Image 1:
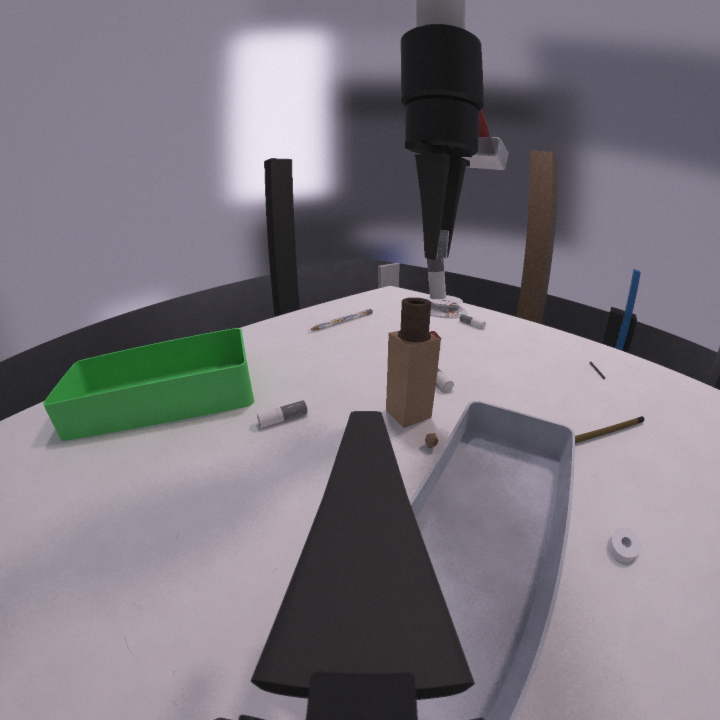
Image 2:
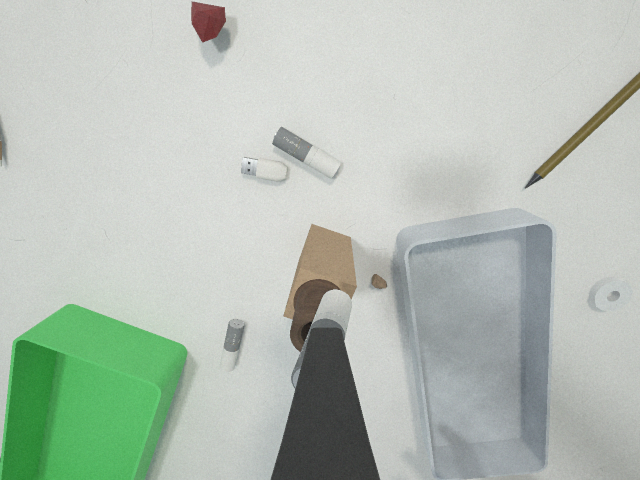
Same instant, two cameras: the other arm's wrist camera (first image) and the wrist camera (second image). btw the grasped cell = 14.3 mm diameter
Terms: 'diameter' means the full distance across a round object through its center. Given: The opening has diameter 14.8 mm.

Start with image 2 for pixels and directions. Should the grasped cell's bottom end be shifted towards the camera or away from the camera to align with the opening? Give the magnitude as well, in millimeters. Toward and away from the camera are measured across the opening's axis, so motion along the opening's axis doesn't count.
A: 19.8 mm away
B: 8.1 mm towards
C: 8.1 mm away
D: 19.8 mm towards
A
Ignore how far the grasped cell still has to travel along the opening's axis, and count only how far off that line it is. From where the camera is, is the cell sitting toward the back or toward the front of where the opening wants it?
front
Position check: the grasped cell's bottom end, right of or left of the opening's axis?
Right
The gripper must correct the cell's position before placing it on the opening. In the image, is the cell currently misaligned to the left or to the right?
To the right
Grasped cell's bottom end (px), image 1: [438, 298]
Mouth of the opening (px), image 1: [416, 301]
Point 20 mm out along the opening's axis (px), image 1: [417, 278]
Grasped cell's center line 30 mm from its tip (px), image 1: [435, 264]
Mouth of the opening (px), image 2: [315, 336]
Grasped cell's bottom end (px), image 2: [336, 302]
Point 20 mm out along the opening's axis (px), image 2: [312, 364]
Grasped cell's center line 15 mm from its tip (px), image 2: [331, 321]
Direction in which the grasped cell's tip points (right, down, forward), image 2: [0.21, -0.33, 0.92]
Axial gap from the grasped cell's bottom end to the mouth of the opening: 1.2 mm
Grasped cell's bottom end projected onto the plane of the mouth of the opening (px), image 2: [336, 301]
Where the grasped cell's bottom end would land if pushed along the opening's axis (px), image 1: [438, 299]
